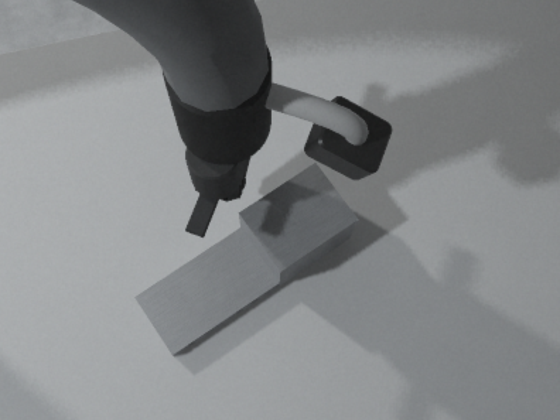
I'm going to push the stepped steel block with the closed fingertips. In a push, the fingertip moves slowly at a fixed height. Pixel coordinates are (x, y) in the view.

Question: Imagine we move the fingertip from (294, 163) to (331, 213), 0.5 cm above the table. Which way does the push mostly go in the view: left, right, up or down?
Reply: down

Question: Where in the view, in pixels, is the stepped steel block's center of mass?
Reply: (272, 243)

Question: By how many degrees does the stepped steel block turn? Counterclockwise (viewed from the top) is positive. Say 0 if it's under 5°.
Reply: -30
